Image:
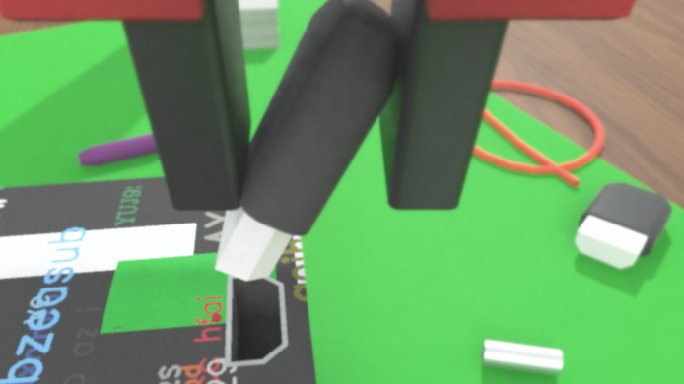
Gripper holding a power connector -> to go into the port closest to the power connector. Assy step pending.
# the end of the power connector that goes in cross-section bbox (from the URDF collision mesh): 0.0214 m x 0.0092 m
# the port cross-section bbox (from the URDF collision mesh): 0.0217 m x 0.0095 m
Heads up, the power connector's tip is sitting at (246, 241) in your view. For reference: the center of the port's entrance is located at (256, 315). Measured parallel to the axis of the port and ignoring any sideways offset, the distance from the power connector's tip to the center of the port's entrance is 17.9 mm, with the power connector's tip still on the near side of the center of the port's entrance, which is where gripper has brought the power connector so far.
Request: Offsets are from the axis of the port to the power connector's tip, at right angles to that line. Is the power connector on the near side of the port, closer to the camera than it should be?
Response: No
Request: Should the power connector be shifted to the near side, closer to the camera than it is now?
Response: Yes
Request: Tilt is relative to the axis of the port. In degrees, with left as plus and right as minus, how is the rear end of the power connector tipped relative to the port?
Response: -29°
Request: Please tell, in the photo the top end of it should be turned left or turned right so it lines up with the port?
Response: left
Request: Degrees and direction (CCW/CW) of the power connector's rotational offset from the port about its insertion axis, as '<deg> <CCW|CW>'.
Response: 5 CW
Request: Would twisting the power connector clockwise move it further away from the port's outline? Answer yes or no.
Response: Yes
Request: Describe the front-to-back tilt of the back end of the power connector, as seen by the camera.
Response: Leaning away from the camera
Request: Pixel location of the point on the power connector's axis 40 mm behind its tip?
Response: (356, 37)
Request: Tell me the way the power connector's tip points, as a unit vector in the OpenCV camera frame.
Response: [-0.45, 0.76, 0.47]
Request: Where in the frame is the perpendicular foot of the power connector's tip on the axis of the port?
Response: (247, 245)
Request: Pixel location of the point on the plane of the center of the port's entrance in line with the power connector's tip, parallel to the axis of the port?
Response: (254, 311)
